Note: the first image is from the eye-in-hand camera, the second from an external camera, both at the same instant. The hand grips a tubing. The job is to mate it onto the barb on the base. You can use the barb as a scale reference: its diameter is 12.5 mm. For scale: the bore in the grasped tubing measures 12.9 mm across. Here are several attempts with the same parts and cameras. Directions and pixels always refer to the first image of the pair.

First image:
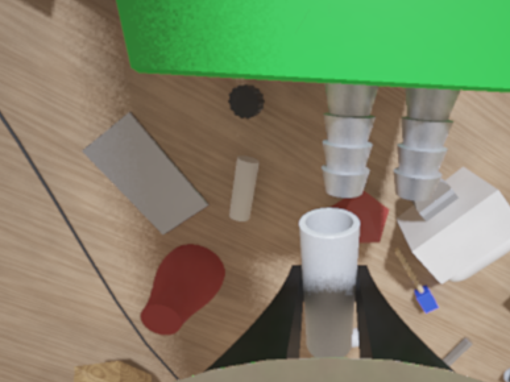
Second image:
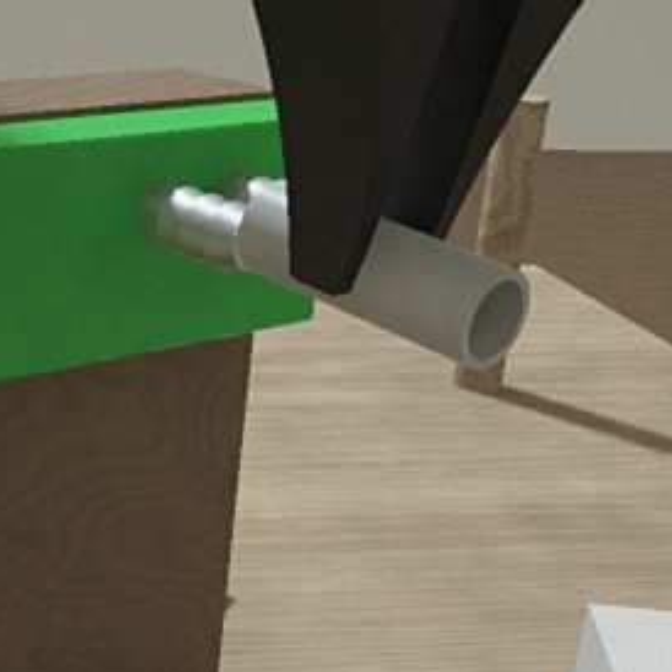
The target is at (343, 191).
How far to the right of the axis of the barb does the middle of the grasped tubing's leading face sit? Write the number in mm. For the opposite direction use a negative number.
-3.3
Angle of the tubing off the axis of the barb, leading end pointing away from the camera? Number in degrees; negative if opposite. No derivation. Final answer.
-5

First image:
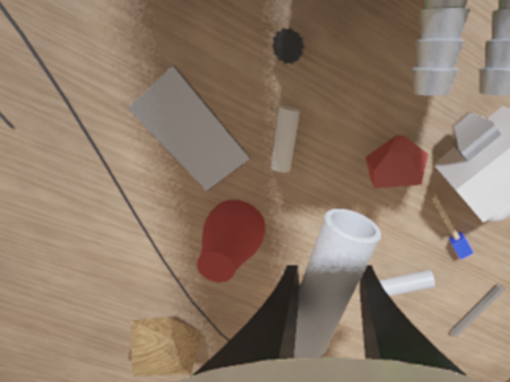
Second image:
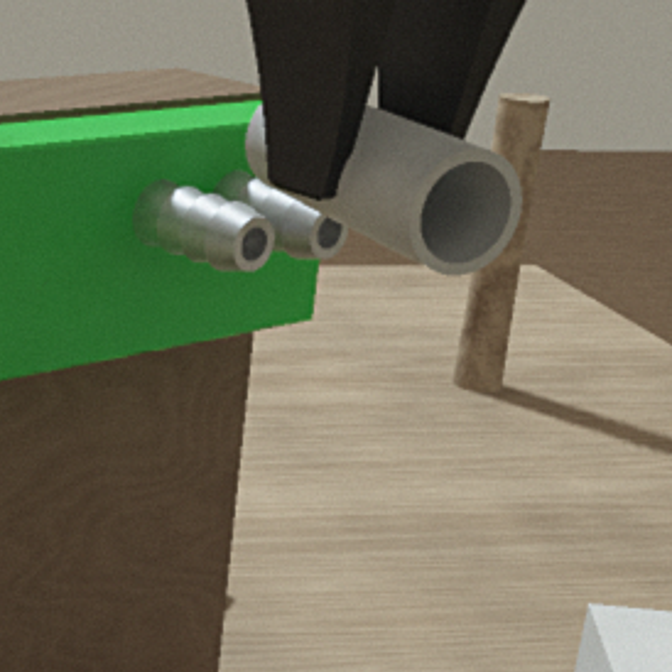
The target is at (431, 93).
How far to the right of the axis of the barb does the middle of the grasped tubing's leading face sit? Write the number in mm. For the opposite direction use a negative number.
-17.2

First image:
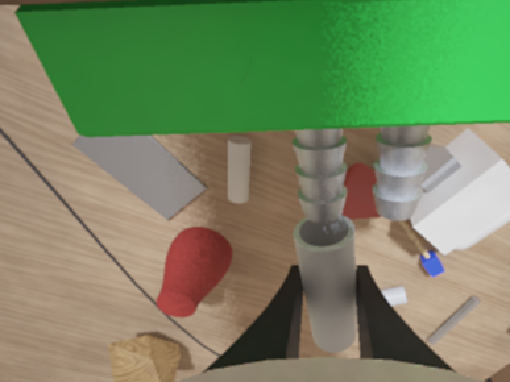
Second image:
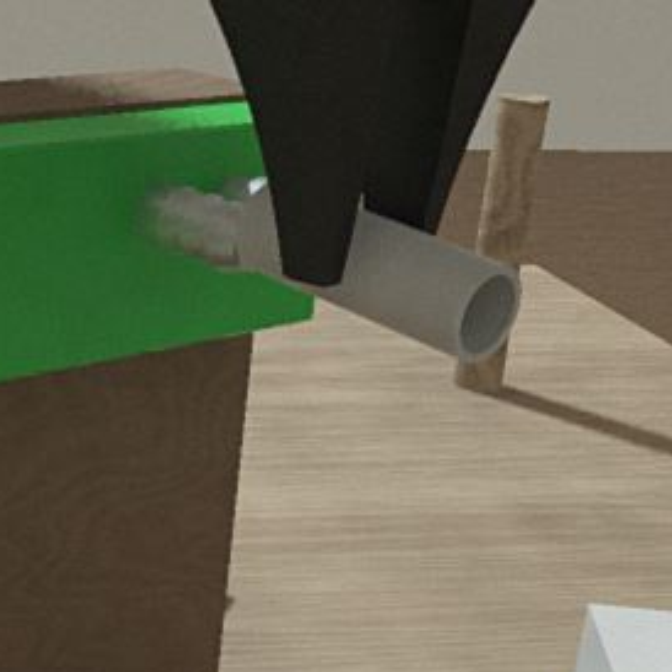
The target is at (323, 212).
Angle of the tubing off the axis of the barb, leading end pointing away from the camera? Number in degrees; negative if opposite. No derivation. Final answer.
-5

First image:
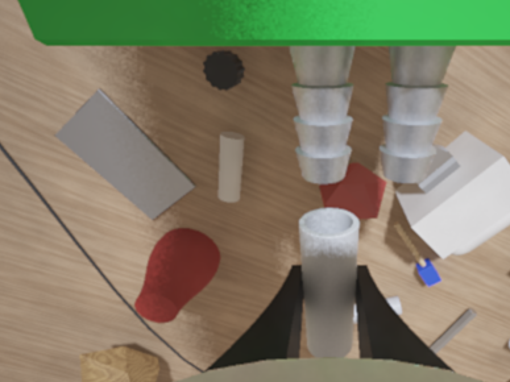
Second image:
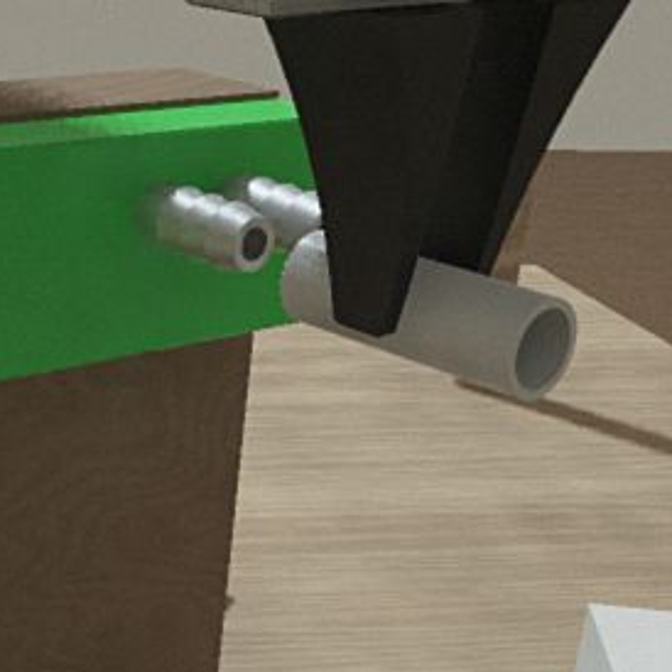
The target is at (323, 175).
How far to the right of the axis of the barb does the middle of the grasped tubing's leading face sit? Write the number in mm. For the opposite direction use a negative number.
1.3
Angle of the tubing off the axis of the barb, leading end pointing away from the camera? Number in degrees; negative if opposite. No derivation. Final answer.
0

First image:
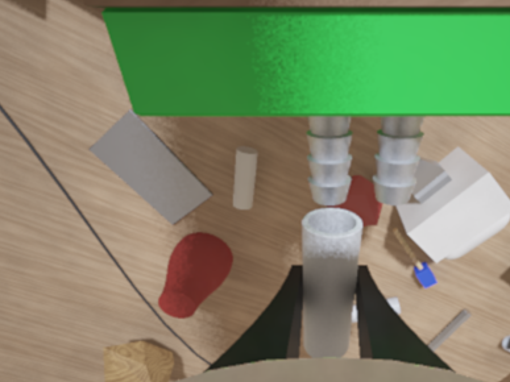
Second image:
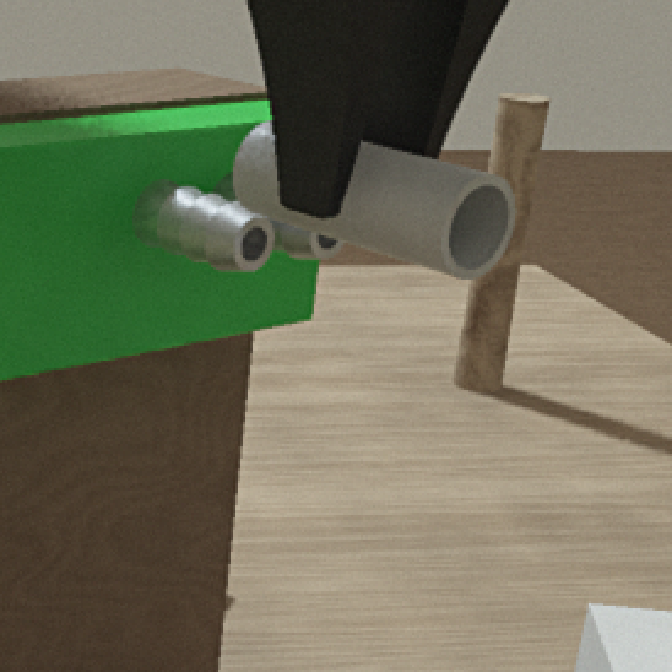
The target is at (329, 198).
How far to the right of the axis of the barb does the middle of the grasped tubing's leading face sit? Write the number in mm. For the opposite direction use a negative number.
0.8
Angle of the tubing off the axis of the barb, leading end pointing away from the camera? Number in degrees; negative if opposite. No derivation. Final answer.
0

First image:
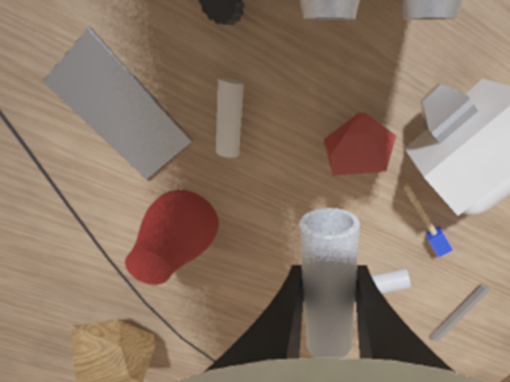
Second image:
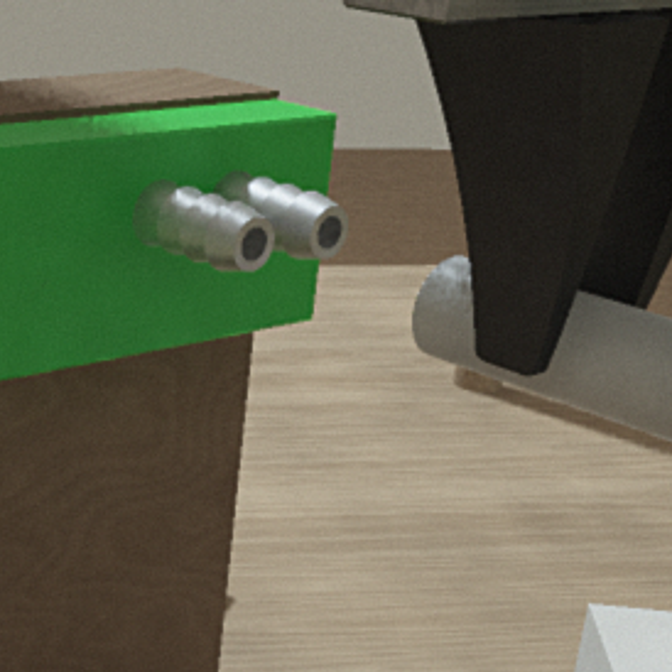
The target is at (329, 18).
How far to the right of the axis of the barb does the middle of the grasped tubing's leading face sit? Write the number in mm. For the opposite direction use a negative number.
0.0
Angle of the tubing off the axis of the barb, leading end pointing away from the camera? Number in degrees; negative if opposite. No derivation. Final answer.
0
